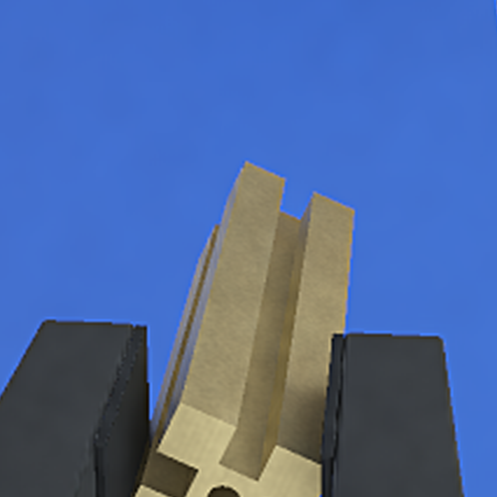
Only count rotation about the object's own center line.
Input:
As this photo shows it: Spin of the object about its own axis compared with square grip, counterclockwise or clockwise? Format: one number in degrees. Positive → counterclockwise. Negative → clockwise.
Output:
-24
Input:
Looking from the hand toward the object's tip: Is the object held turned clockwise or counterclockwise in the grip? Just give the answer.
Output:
clockwise
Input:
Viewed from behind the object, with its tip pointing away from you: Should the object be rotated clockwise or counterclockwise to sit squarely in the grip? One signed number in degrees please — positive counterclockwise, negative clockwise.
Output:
24
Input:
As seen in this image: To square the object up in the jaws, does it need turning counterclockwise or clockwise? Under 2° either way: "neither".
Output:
counterclockwise
